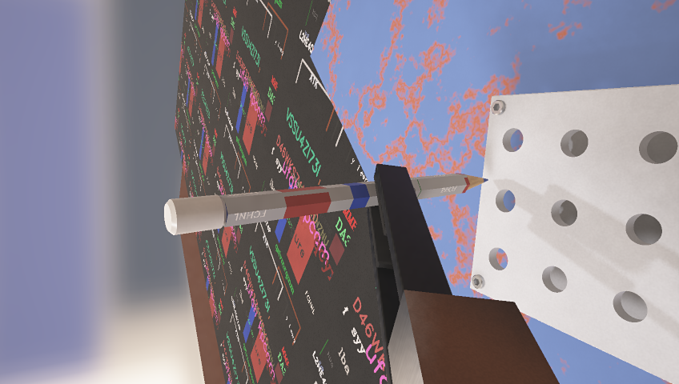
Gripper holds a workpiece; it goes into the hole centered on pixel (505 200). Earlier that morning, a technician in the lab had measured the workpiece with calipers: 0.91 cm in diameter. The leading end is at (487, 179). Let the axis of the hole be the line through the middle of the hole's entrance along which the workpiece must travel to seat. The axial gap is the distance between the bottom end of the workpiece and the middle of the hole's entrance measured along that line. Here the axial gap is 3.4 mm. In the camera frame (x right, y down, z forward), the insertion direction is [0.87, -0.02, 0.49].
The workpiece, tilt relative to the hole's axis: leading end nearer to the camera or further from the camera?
Further

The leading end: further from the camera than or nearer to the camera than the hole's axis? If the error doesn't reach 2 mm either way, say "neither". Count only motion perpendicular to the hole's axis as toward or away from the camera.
Further

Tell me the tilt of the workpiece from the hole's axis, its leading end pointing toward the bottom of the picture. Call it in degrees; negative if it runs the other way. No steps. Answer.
-4

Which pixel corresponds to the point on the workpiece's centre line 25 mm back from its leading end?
(452, 183)

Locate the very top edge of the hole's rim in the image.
(504, 189)

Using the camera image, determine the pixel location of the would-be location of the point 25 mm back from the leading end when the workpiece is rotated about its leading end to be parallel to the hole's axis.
(446, 180)

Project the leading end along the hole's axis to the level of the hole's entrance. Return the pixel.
(492, 179)

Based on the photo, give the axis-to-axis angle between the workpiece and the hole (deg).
8
